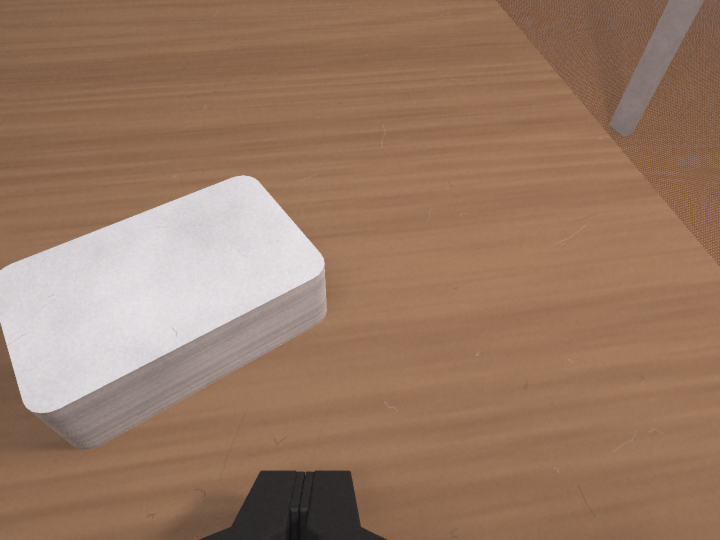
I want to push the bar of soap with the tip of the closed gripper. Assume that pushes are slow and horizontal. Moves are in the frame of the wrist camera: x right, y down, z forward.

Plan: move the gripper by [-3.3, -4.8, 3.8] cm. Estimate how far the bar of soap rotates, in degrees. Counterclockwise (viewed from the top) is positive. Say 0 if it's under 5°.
13

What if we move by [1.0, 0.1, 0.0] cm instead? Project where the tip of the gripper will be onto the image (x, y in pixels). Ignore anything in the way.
[344, 516]
